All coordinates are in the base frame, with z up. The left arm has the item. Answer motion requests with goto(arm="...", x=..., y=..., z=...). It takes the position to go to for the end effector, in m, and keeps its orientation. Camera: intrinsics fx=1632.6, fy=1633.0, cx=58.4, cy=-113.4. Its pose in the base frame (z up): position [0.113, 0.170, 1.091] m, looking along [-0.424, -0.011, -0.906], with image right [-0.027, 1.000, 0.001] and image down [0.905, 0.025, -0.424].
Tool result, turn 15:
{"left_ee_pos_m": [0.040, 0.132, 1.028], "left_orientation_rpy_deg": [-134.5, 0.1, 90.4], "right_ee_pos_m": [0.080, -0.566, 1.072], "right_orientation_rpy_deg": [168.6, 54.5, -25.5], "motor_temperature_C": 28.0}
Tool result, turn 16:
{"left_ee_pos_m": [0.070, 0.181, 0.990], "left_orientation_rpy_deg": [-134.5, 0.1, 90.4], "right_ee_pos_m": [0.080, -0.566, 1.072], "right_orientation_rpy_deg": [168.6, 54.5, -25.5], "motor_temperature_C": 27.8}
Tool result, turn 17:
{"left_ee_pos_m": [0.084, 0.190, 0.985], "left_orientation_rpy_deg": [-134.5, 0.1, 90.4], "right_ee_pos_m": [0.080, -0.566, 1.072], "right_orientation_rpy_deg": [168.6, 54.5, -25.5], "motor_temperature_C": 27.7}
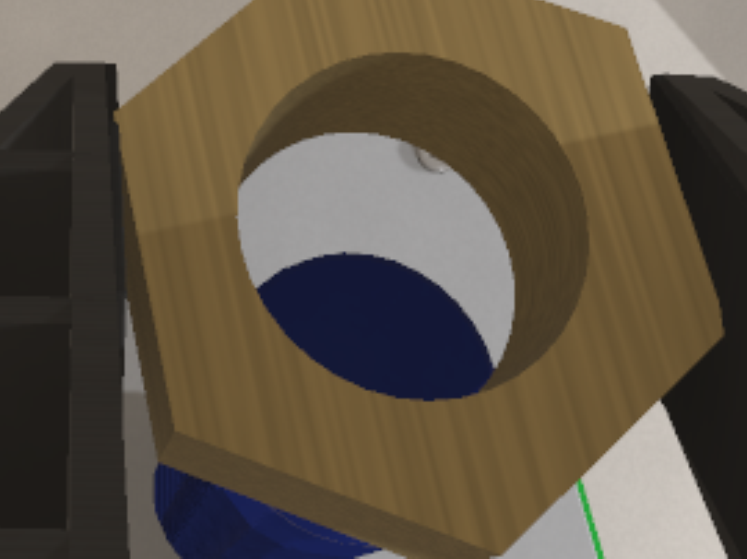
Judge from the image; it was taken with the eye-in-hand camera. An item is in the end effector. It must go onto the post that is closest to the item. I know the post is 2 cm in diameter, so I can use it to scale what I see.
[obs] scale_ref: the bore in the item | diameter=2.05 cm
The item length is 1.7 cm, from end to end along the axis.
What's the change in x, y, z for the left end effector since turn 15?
[0.044, 0.058, -0.043]

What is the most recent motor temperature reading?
27.7 C

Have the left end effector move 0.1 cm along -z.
goto(arm="left", x=0.084, y=0.190, z=0.984)

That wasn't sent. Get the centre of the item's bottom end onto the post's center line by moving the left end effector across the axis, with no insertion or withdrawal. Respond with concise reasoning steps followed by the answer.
Now at [0.084, 0.190, 0.985]
Move by [0.007, 0.000, 0.000]
x: 0.084 + 0.007 = 0.091
y: 0.190 + 0.000 = 0.190
z: 0.985 + 0.000 = 0.985
Final answer: goto(arm="left", x=0.091, y=0.190, z=0.985)
